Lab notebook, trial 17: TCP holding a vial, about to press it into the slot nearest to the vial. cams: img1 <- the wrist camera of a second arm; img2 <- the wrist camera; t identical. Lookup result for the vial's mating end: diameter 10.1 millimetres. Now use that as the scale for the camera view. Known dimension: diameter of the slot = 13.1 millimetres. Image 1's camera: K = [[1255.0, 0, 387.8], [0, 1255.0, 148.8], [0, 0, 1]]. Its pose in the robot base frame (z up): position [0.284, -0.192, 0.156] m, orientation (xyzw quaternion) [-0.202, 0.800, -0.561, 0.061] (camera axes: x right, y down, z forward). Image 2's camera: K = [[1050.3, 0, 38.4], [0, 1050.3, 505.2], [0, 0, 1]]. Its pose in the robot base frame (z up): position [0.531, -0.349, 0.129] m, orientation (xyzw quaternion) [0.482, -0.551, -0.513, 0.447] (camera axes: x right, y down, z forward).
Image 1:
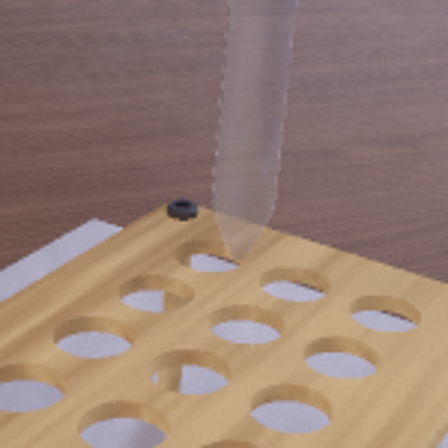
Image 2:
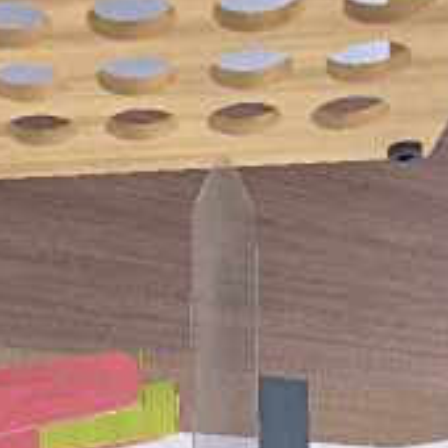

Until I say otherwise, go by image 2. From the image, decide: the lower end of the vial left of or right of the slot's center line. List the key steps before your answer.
Leading end at [222, 159], slot at [250, 70]
Gap along the axis ≈ 14.4 mm
Pushed straight in, it lands at [221, 70]
Its miss has a component of 29.7 px left
Scale that way ≈ 6.46 px/mm
Offset = 29.7 / 6.46 = 4.6 mm
=> Left
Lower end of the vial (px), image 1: [237, 256]
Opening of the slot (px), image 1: [246, 324]
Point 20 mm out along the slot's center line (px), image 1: [257, 217]
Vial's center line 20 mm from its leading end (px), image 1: [249, 142]
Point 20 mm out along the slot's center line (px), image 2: [252, 193]
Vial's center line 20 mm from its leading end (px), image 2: [223, 284]
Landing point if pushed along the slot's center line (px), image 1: [230, 334]
